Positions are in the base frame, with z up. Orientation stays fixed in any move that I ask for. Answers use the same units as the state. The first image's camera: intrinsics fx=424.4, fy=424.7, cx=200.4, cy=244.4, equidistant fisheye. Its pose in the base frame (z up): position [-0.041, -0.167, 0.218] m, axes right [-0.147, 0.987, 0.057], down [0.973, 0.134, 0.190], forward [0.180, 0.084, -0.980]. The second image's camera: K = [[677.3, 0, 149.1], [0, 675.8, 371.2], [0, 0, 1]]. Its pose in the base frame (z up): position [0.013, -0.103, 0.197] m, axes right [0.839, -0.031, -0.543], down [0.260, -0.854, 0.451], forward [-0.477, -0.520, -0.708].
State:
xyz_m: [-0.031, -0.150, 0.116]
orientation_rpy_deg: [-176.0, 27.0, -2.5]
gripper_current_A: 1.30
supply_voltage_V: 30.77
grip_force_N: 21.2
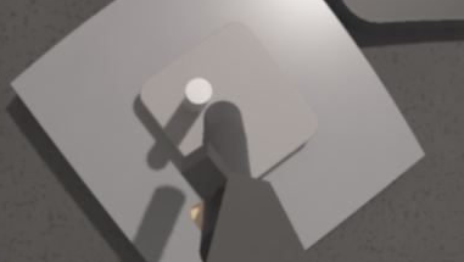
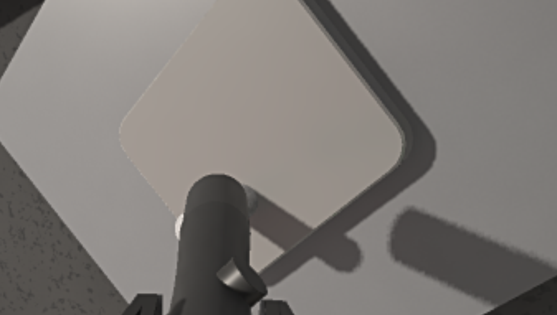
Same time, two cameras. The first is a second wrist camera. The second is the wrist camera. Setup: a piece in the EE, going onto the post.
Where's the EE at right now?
[-0.031, -0.150, 0.116]
